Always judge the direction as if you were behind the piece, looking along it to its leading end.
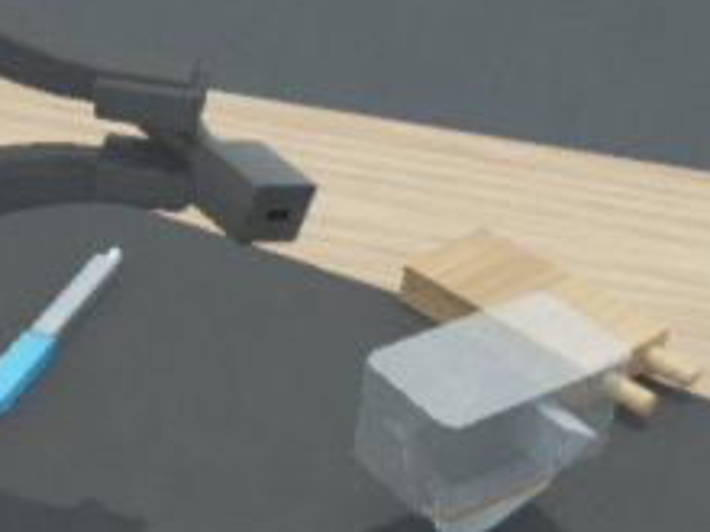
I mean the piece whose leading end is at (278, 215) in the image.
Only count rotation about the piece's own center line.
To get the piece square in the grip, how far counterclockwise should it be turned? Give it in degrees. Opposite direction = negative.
-18
